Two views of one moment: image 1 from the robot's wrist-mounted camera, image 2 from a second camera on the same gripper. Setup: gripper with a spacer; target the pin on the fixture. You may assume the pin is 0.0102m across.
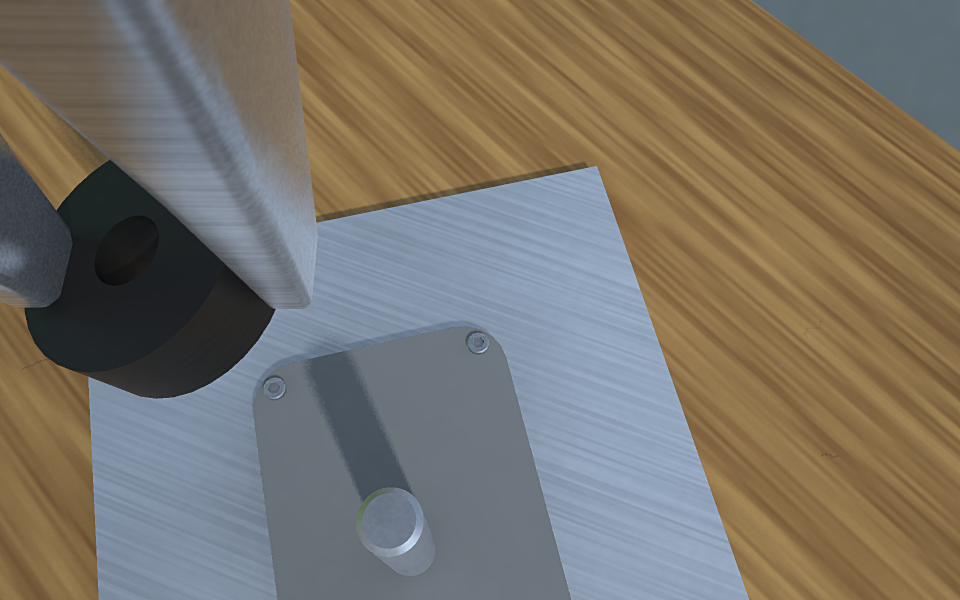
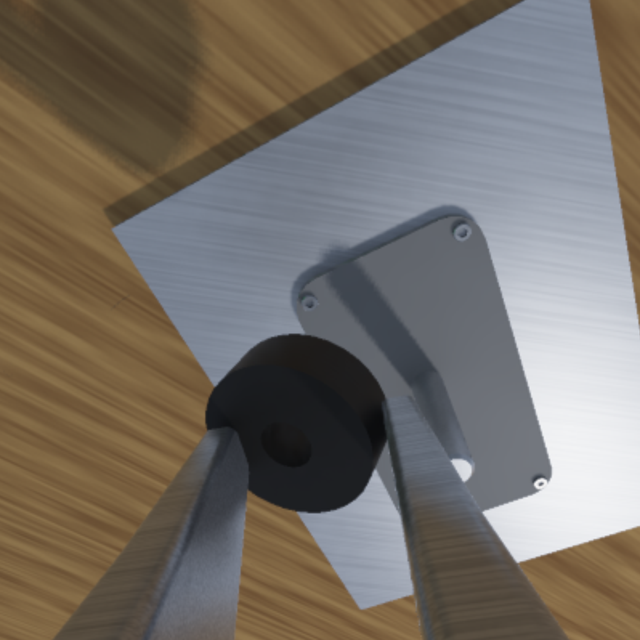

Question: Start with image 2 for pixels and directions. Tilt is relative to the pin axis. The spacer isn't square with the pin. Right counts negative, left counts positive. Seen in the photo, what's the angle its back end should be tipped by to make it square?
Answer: -20°

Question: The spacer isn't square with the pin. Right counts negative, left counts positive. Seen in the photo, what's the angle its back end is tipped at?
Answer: 20°

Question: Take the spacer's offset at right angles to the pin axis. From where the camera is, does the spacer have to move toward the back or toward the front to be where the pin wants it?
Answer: back

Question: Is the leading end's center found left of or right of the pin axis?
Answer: Left

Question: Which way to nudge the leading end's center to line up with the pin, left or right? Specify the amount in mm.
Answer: 30 mm right

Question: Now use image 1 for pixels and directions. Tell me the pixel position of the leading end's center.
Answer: (187, 286)

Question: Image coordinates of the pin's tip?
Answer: (389, 520)

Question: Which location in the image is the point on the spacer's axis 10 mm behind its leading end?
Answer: (140, 258)

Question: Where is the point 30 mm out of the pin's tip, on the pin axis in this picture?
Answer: (364, 486)

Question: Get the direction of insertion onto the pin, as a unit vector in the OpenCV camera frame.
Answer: [-0.01, 0.39, 0.92]

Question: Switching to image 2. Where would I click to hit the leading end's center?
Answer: (309, 410)

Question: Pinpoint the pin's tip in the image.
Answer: (455, 472)

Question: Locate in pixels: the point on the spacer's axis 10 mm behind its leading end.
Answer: (291, 437)

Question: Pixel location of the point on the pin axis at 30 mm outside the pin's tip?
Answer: (483, 557)

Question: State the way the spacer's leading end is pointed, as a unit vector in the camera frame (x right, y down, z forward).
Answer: [0.34, -0.59, 0.73]

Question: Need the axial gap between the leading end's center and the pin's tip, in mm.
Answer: 12

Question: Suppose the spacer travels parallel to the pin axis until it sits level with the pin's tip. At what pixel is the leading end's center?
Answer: (310, 382)

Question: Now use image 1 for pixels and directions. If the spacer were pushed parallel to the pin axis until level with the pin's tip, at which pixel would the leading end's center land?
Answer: (212, 317)

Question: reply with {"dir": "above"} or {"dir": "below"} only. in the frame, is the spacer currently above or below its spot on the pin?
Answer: {"dir": "above"}

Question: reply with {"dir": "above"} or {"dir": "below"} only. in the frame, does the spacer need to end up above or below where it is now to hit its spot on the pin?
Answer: {"dir": "below"}

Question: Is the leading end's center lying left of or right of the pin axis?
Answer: Left

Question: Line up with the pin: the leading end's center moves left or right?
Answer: Right
